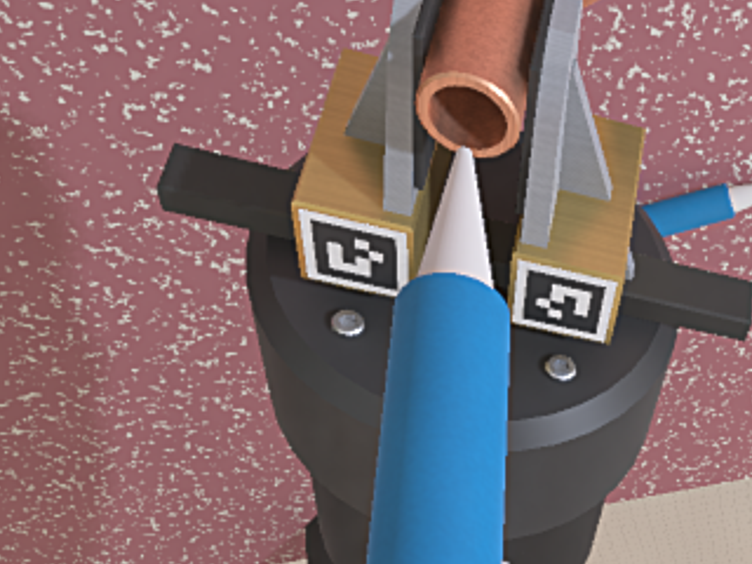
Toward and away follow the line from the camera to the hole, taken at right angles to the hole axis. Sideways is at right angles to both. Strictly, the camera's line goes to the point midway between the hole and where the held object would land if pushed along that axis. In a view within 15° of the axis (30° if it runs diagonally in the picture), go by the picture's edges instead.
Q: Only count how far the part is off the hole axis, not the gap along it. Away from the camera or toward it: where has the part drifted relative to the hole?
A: Away from it

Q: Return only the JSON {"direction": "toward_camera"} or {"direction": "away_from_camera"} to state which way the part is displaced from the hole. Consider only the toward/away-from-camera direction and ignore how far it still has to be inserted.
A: {"direction": "away_from_camera"}

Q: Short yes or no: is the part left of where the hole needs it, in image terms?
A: No

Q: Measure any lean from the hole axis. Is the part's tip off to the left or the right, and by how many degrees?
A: The left, 5.9°

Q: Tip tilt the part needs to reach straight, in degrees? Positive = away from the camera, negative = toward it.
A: -6.8°

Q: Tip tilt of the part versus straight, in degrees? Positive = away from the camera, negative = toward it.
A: +6.8°
